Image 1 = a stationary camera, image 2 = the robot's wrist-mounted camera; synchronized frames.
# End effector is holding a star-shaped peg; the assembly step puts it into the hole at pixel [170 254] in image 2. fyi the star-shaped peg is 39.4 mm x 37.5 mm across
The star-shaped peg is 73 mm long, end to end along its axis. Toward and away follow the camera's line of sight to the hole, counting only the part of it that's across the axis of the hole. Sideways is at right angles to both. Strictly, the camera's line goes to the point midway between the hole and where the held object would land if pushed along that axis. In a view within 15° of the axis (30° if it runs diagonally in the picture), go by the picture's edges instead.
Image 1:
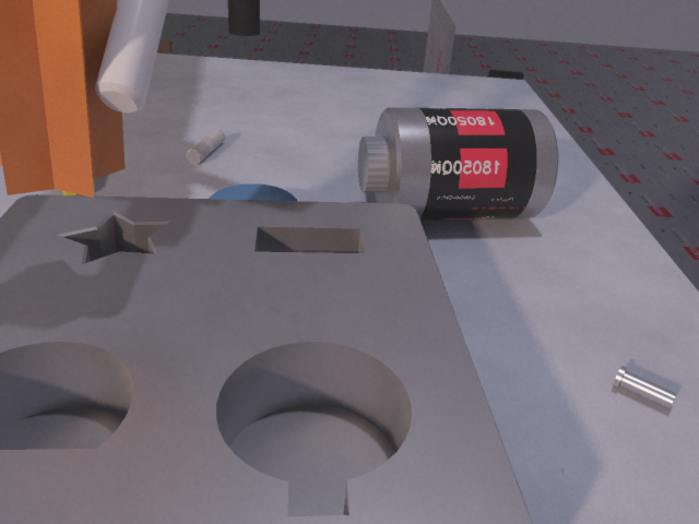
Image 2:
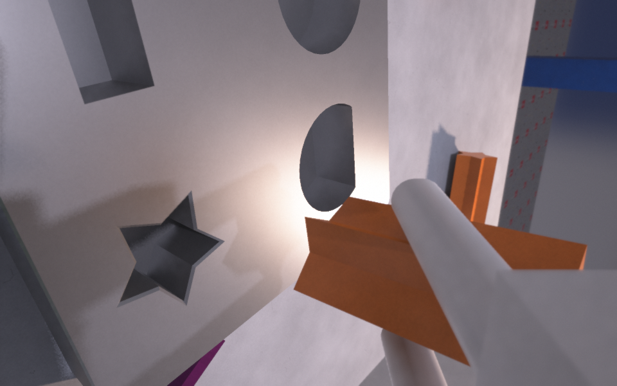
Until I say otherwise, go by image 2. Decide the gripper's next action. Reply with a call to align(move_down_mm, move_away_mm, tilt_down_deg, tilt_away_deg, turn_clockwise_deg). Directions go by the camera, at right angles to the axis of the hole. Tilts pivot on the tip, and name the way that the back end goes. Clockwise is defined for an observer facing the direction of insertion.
align(25.8, -26.6, 3, 3, -9)
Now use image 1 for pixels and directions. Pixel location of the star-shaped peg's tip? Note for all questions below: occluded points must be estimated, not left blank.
(60, 174)
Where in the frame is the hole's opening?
(117, 235)
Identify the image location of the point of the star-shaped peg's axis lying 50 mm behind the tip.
(42, 14)
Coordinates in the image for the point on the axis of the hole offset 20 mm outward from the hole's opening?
(110, 192)
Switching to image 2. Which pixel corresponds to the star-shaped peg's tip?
(330, 250)
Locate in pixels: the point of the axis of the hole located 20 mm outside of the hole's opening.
(204, 274)
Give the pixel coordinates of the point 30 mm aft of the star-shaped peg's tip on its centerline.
(406, 274)
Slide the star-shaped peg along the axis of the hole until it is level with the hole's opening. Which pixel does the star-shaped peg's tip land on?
(248, 217)
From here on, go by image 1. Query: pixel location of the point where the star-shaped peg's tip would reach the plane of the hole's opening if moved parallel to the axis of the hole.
(82, 284)
